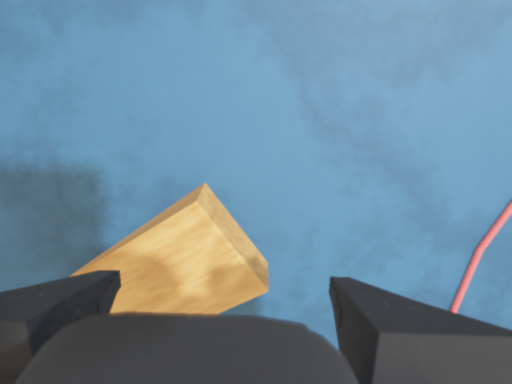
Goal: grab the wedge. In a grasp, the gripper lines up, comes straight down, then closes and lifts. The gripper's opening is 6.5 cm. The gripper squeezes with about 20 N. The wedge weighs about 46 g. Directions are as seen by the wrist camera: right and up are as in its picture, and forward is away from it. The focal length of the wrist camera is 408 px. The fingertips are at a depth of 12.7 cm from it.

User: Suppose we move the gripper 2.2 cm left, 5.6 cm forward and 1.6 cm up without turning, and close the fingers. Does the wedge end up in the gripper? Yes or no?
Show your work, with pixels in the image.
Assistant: Open fingertips: [112, 216] and [257, 220]
Their height above the table: 1.8 cm
Way in: clear.
The fingers overlap it by 0.8 cm from their tips.
They meet a corner or a slope.
That's too steep for friction to hold.
Answer: No

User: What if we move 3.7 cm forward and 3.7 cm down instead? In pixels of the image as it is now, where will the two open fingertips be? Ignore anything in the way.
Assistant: [151, 351] and [312, 356]

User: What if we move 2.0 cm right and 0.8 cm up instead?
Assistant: [186, 253] and [394, 260]
